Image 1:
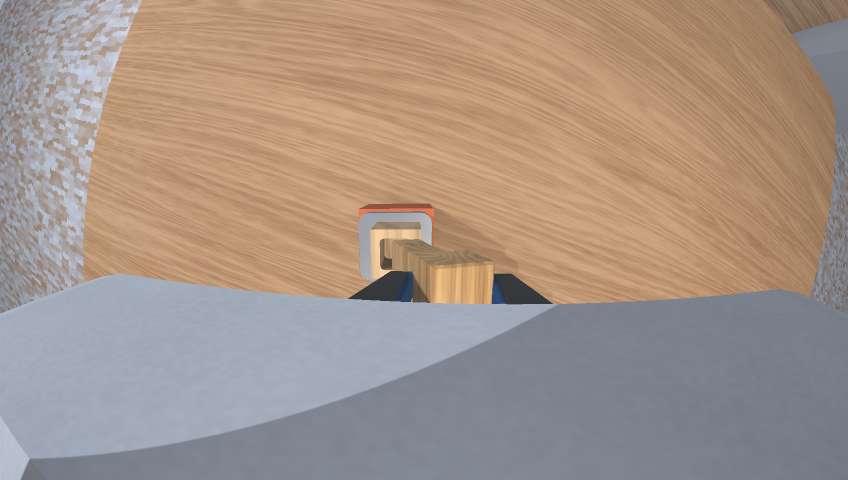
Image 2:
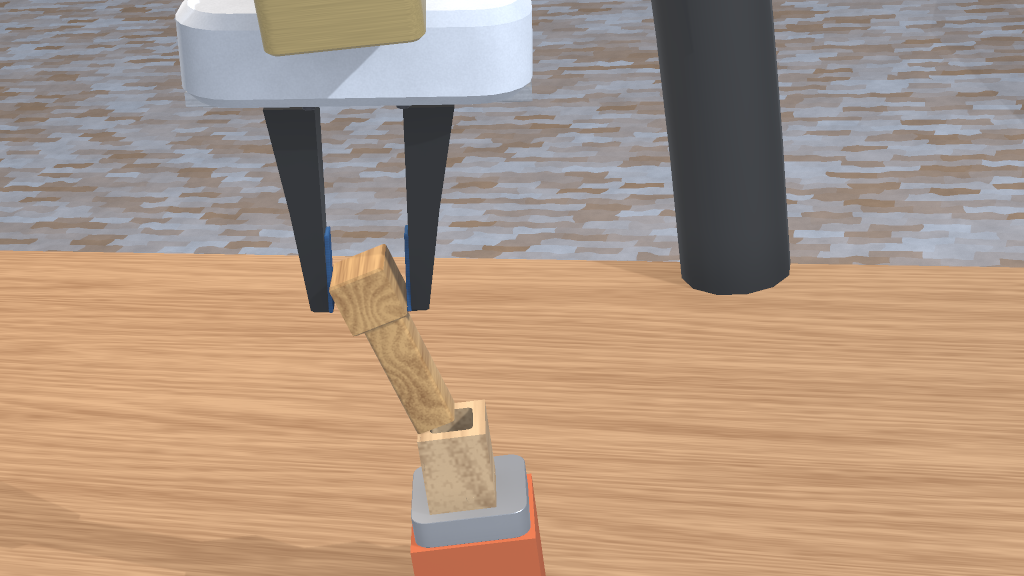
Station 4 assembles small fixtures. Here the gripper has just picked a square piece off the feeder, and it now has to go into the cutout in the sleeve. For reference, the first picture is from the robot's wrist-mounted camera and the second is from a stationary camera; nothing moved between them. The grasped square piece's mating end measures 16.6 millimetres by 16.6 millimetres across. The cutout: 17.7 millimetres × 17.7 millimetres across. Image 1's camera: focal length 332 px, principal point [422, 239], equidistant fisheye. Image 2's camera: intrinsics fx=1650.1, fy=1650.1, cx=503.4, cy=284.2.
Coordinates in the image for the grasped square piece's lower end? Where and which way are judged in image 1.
[406, 254]
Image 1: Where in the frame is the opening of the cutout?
[395, 254]
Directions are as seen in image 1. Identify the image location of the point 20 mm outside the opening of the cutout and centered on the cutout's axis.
[393, 262]
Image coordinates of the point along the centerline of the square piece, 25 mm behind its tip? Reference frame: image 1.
[419, 264]
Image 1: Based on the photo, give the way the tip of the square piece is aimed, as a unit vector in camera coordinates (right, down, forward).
[-0.30, -0.15, 0.94]
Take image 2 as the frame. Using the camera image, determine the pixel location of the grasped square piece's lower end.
[436, 417]
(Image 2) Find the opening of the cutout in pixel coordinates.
[451, 420]
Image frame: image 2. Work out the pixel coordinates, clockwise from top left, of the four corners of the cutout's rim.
[430, 412], [472, 407], [472, 428], [429, 434]
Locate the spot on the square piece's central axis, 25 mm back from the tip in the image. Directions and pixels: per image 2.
[410, 369]
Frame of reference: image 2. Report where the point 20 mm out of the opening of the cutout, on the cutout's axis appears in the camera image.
[444, 378]
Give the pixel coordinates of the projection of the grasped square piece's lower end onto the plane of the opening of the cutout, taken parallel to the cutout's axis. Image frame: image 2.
[436, 422]
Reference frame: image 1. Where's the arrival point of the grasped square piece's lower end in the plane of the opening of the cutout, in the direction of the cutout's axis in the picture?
[406, 253]
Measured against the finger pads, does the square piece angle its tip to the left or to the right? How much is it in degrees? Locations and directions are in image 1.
Left, 23°
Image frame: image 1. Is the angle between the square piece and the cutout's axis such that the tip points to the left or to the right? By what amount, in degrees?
Left, 16°
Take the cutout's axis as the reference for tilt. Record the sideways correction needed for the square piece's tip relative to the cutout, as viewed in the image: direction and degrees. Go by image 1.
Right, 16°
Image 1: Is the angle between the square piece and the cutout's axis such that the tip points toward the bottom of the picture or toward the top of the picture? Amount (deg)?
Down, 1°
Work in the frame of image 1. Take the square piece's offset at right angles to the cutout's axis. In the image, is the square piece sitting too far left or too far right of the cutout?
Right
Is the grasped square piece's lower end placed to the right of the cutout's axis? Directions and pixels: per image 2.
No
